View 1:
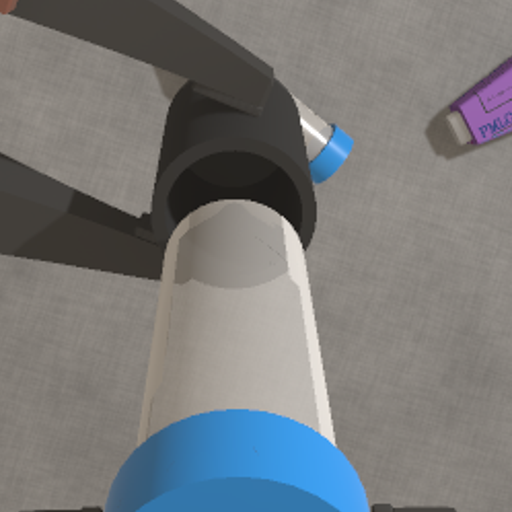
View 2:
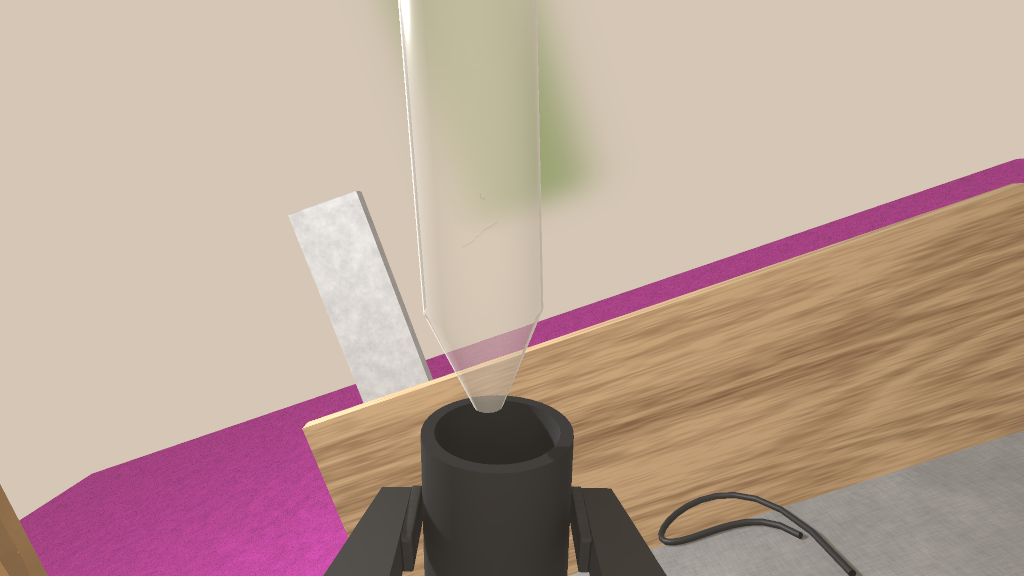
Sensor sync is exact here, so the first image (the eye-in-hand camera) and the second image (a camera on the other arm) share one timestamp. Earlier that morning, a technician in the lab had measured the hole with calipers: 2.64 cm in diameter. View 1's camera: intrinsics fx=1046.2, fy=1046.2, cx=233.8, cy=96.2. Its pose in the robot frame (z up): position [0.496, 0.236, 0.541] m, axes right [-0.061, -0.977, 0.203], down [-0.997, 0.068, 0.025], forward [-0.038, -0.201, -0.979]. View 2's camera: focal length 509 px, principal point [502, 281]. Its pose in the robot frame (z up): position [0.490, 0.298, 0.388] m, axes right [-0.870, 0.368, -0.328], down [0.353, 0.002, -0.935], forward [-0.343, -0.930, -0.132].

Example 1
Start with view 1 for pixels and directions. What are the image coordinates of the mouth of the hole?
[233, 214]
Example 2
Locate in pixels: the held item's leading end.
[234, 217]
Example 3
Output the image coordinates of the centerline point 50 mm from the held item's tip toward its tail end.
[235, 351]
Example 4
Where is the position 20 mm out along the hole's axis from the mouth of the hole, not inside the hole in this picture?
[234, 263]
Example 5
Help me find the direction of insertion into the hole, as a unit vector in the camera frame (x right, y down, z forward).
[0.00, -0.31, 0.95]
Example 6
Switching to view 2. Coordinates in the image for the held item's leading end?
[488, 405]
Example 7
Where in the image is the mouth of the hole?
[497, 428]
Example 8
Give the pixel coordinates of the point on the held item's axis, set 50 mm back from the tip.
[475, 156]
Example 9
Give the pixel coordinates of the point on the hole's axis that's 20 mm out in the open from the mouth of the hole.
[498, 338]
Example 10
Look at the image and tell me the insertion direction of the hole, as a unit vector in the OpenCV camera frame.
[-0.01, 0.97, 0.22]
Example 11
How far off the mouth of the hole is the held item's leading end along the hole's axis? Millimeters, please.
5.6 mm
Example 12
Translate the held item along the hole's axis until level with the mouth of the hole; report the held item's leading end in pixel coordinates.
[488, 430]
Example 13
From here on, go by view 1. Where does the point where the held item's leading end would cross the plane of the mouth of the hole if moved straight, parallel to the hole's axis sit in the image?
[233, 205]
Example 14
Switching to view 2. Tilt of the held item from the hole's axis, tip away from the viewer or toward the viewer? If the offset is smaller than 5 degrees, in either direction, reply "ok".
ok
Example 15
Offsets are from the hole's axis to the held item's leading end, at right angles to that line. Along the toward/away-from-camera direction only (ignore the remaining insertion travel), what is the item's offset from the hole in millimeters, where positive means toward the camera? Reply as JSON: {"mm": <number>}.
{"mm": 0.7}
